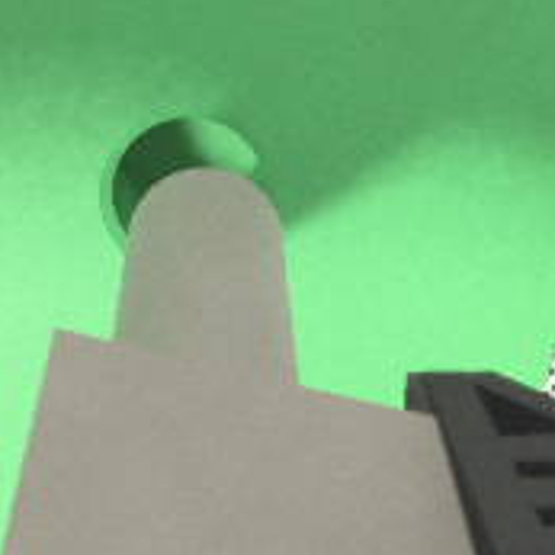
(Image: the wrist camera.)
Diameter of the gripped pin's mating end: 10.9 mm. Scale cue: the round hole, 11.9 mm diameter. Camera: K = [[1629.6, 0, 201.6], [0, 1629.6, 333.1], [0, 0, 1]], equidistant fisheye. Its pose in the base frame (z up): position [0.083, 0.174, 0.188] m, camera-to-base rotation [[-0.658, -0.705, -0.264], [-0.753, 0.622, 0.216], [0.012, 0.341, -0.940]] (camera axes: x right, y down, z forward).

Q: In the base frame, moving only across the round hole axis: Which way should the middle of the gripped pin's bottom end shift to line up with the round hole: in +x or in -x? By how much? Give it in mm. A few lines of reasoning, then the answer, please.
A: Move right ≈ -1.1 mm, along [-0.64, -0.77, 0.00]
Move away from the camera ≈ -0.6 mm, along [-0.77, 0.64, 0.00]
x: -1.1 × -0.64 + -0.6 × -0.77 = 1.2 mm
So: 1.2 mm +x
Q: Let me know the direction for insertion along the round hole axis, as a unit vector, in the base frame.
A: [0.00, 0.00, -1.00]
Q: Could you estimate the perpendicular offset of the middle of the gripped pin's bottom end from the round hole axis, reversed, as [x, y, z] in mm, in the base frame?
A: [1.2, 0.5, 0.0]
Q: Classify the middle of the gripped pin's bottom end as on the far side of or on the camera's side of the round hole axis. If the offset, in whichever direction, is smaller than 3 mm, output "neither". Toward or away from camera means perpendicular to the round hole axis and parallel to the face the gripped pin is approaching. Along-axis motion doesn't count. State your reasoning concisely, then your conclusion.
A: Tip at [205, 237], round hole at [188, 195]
Gap along the axis ≈ 9.3 mm
Pushed straight in, it lands at [203, 202]
Its miss has a component of 7.4 px away from the camera
Scale that way ≈ 12.58 px/mm
Offset = 7.4 / 12.58 = 0.6 mm
So: neither
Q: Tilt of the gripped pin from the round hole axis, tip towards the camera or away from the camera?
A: towards
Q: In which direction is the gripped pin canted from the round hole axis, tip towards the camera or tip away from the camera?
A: towards
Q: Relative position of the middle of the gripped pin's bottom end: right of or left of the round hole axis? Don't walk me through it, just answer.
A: right
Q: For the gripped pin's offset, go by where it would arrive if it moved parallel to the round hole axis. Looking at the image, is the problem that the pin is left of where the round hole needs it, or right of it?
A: It's right of it.
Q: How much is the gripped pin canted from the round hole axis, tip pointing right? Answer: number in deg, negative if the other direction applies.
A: 1
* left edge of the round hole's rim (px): [111, 198]
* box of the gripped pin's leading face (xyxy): [142, 177, 267, 295]
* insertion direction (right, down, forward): [-0.01, -0.34, 0.94]
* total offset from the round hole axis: 1.3 mm
